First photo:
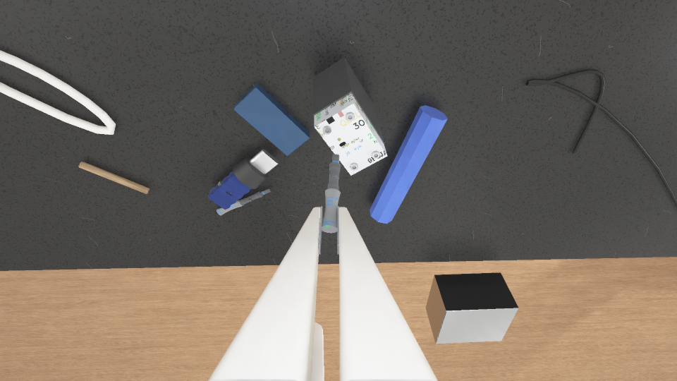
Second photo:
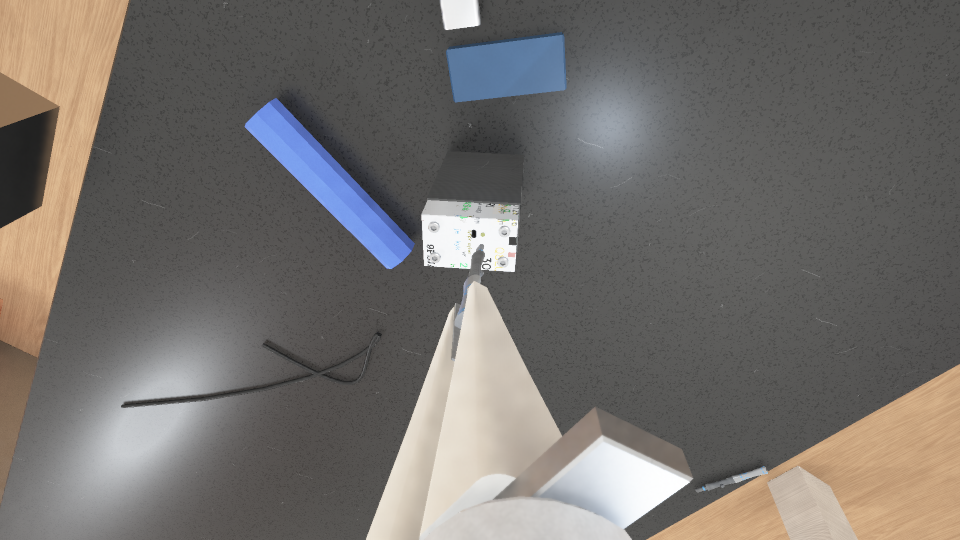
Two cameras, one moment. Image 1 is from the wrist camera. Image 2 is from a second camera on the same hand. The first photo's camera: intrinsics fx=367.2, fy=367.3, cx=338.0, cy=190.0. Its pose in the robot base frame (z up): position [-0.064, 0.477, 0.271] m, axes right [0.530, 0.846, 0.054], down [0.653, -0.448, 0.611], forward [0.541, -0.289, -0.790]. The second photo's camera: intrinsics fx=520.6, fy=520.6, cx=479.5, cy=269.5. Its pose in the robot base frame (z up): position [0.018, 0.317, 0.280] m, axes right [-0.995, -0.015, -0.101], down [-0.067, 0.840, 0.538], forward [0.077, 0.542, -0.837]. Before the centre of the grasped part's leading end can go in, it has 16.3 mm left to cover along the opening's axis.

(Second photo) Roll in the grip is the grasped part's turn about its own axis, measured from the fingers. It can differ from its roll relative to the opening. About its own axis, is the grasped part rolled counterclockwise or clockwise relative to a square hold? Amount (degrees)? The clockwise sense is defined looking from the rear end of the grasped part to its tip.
Unclear from this view: probably between 22° clockwise and 8° counterclockwise. A closer look or another angle would help.
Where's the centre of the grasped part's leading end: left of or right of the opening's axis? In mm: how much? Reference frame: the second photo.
Right, 4 mm
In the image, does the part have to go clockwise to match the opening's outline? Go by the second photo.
No.
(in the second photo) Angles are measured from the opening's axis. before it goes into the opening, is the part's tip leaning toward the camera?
no
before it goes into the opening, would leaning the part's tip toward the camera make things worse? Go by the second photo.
no
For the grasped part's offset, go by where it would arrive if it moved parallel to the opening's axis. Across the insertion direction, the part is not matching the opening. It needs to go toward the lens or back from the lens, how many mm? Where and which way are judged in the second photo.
Back from the lens, 4 mm.
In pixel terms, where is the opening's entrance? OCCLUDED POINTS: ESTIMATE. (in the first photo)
(342, 144)
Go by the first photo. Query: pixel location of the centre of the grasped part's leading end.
(336, 155)
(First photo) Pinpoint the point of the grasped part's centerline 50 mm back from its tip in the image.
(330, 218)
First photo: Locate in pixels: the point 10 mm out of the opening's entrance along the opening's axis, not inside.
(343, 152)
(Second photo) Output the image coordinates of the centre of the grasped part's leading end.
(480, 247)
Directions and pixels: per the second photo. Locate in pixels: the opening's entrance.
(473, 233)
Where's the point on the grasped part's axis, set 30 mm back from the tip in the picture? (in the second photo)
(472, 280)
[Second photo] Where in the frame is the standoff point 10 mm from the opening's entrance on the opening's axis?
(471, 245)
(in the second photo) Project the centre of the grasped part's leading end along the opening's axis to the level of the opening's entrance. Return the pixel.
(484, 228)
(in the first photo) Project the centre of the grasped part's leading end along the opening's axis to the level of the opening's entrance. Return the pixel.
(334, 141)
